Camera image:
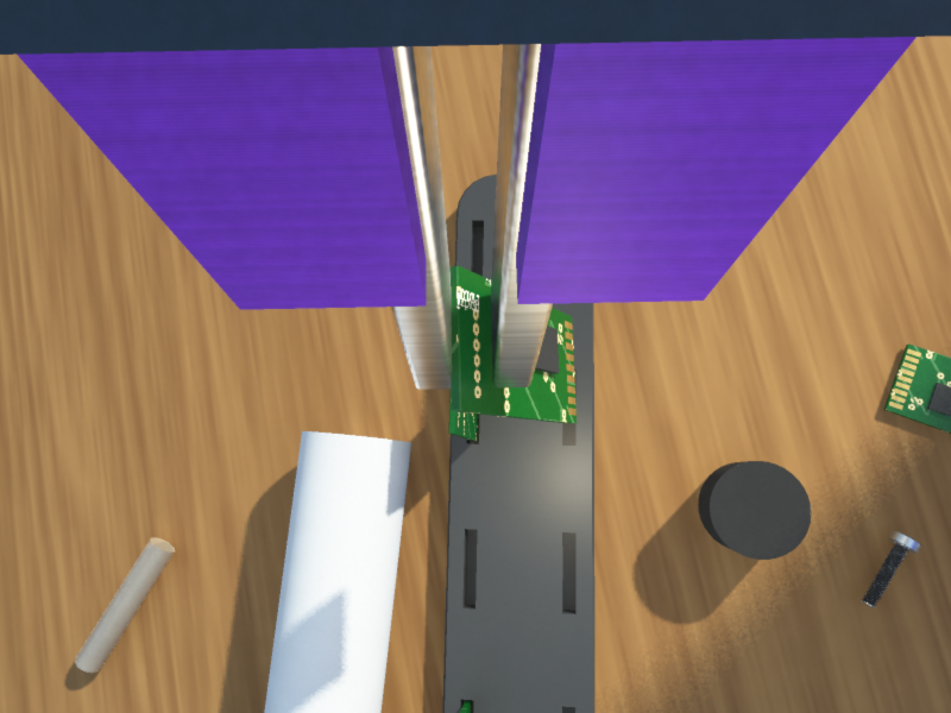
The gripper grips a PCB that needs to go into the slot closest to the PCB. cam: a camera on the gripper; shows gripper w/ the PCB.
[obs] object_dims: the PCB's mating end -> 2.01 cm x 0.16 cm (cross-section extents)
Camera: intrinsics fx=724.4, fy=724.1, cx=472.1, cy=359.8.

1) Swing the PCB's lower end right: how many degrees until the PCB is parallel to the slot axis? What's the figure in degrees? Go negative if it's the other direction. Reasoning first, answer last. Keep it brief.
Lower end at (570, 369)
30 mm back along its center line: (495, 349)
If it were straight, that would be at (568, 340)
The difference has a component of 73.3 px left
At about 6.74 px/mm, that's 73.3 / 6.74 = 10.9 mm
Its back end leans asin(10.9 / 30) = 21° that way, so its lower end points right
So: -21

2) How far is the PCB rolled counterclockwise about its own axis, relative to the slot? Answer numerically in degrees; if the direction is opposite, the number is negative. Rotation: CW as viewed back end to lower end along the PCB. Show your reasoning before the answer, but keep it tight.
Across its lower end, its midline runs from (568, 317) to (573, 423)
Matched to the slot, that would run from (570, 317) to (570, 423)
So it's rolled about 3° counterclockwise
So: +3

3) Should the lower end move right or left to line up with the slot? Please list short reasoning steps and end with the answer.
Lower end at (570, 369), slot at (569, 407)
Gap along the axis ≈ 77.6 mm
Pushed straight in, it lands at (574, 407)
Its miss has a component of 4.5 px right
Scale that way ≈ 3.46 px/mm
Offset = 4.5 / 3.46 = 1.3 mm
So: Left

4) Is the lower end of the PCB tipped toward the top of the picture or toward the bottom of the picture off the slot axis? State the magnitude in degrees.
Up, 1°
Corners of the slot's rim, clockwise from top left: (563, 370), (576, 370), (575, 445), (563, 445)
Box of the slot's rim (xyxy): [563, 370, 576, 445]
